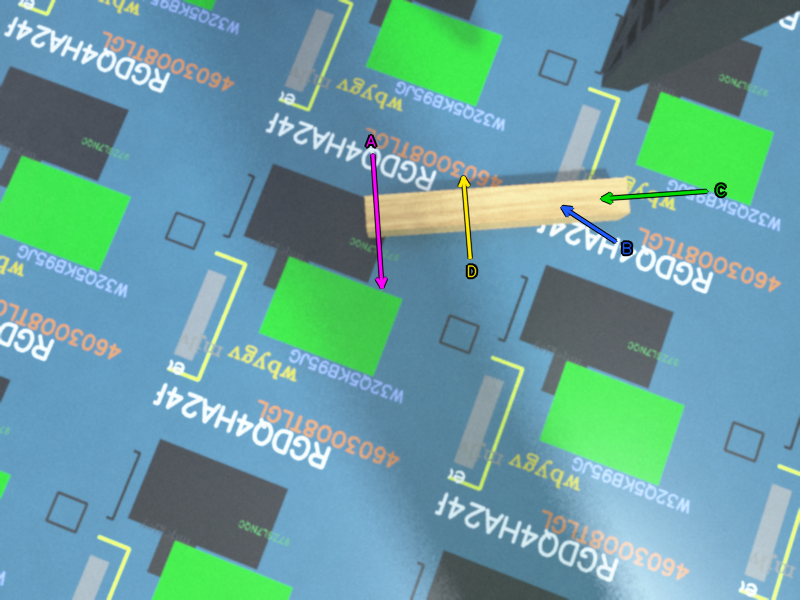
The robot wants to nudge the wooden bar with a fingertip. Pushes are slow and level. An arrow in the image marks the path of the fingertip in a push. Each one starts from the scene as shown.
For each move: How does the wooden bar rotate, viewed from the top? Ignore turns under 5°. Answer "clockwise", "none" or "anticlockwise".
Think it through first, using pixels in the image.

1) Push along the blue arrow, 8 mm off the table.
Center of mass: (494, 208)
Path: (615, 241) to (562, 207)
Looking along the push, its line passes 21 mm right of the center of mass.
Pushing on the right turns it counterclockwise.
Answer: anticlockwise

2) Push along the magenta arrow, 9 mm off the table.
Center of mass: (494, 208)
Path: (372, 155) to (381, 286)
Looking along the push, its line passes 63 mm right of the center of mass.
Pushing on the right turns it counterclockwise.
Answer: anticlockwise
